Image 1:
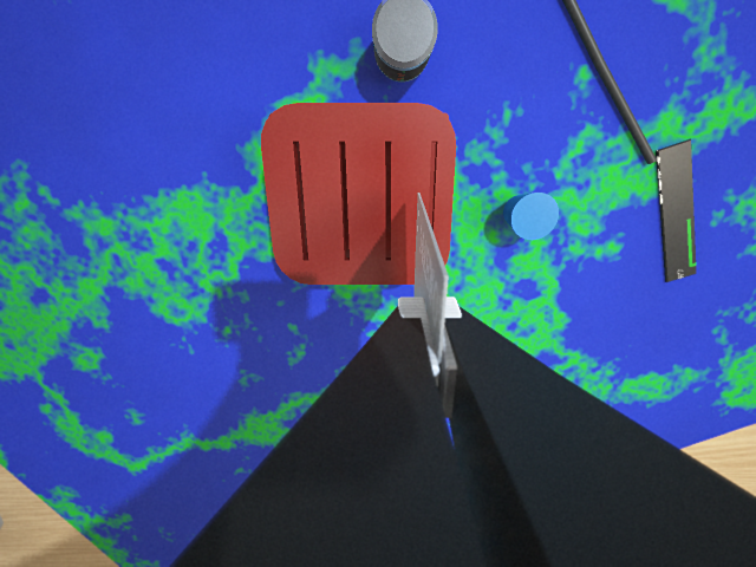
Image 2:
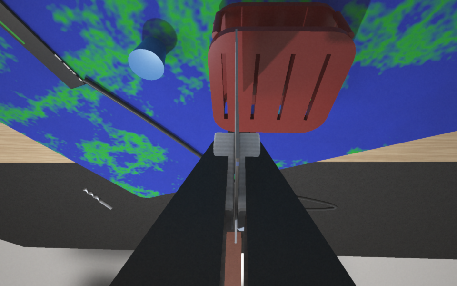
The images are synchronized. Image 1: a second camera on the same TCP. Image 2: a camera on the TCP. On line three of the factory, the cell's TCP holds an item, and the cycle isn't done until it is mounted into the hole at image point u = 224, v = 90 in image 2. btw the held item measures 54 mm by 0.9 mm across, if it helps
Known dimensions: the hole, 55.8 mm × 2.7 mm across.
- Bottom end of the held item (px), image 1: (416, 251)
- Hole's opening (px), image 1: (431, 204)
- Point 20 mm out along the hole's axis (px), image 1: (437, 210)
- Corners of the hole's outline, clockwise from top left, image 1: (431, 141), (437, 141), (432, 260), (426, 260)
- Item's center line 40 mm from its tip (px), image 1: (422, 290)
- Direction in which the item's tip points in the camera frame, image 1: [0.02, -0.43, 0.90]
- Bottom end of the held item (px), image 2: (235, 77)
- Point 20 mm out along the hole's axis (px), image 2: (223, 110)
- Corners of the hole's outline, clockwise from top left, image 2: (221, 53), (225, 53), (227, 118), (224, 118)
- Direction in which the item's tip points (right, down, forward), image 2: [0.02, -0.72, 0.70]
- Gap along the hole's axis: 12.0 mm
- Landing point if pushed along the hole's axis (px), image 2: (236, 65)
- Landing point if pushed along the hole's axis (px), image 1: (414, 245)
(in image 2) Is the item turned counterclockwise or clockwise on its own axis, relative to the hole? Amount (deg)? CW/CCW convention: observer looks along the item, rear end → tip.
0°
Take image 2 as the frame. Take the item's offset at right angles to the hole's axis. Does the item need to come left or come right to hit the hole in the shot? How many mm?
Left, 6.5 mm
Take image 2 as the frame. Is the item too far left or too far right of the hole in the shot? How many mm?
Right, 6.5 mm
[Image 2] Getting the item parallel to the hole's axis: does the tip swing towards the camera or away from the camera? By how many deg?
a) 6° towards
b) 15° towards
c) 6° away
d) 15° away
a
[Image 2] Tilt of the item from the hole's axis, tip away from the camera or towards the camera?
Away
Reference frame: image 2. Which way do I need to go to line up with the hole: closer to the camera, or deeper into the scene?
Deeper into the scene.
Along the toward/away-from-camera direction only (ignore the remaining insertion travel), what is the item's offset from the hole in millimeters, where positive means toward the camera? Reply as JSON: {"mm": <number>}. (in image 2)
{"mm": 20.4}
